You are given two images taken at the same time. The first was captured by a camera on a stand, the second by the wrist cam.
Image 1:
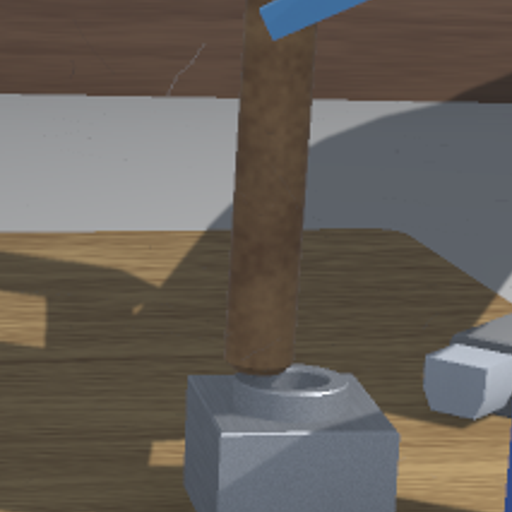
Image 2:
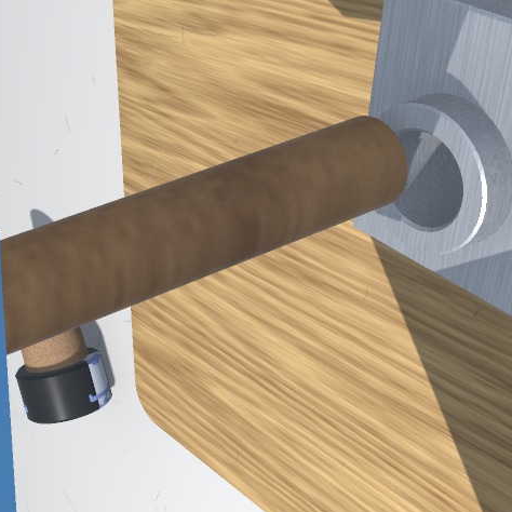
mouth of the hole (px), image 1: [291, 378]
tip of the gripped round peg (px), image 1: [258, 369]
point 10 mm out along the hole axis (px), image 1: [293, 331]
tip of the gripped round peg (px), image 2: [379, 157]
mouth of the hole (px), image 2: [419, 180]
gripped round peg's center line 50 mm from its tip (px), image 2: [118, 254]
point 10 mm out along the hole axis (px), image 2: [370, 198]
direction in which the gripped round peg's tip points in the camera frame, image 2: [0.87, -0.32, 0.39]
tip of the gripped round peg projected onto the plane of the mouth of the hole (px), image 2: [387, 155]
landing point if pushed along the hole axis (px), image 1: [257, 376]
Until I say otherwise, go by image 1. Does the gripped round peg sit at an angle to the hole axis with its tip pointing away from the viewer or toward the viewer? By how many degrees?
toward, 1°
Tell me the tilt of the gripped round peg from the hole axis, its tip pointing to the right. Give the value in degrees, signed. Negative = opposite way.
-1
